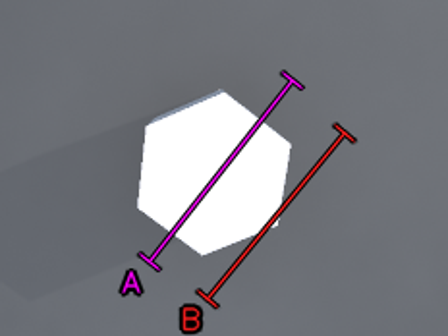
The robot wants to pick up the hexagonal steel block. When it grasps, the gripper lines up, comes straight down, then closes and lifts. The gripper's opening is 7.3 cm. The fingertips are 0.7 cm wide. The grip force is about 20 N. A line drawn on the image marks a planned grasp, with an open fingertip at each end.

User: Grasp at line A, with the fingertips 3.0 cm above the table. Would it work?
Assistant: Yes
